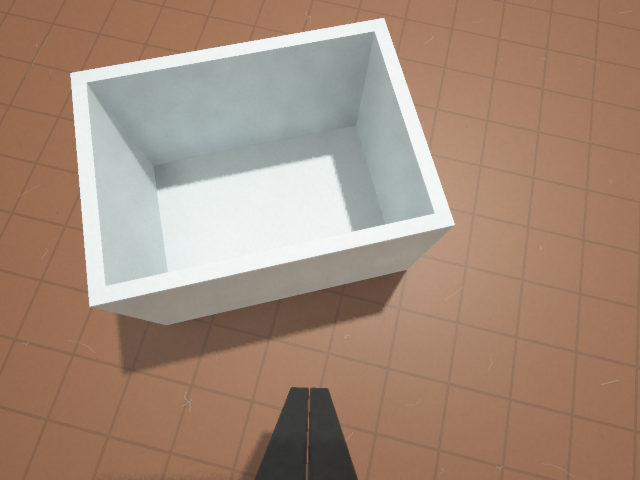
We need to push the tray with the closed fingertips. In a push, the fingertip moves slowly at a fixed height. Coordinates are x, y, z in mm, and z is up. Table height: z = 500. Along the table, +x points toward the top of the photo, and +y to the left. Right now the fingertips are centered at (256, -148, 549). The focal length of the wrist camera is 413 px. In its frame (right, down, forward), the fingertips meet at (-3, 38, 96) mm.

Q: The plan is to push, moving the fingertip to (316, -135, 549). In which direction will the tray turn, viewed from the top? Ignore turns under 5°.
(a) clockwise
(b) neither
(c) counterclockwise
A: b
